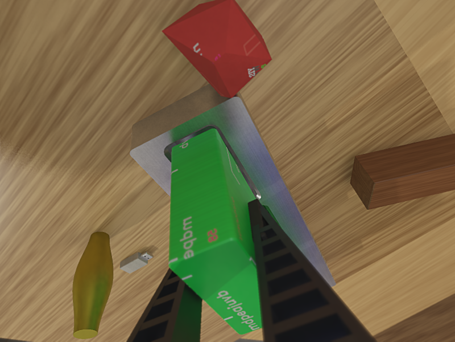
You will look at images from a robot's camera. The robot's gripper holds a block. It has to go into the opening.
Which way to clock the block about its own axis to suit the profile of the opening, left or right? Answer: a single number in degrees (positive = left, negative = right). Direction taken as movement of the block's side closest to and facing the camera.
+1

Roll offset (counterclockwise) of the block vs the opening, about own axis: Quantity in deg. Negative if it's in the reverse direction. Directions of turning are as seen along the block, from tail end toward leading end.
-1

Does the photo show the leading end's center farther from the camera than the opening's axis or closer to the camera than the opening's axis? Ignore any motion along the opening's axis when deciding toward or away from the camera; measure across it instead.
closer

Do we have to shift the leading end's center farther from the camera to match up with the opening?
yes

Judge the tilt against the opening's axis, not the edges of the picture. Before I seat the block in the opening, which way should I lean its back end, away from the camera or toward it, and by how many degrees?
Away from the camera, by 5 degrees.

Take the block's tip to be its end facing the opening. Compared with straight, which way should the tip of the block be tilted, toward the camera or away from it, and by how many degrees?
Toward the camera, 5°

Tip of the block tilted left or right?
Right
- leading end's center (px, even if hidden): (219, 178)
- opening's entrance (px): (217, 176)
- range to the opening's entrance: 17.3 cm
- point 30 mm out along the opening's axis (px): (226, 219)
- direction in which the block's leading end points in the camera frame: [-0.12, -0.61, 0.79]
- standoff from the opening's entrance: 4.7 mm
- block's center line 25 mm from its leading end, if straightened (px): (227, 215)
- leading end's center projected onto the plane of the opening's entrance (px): (217, 173)
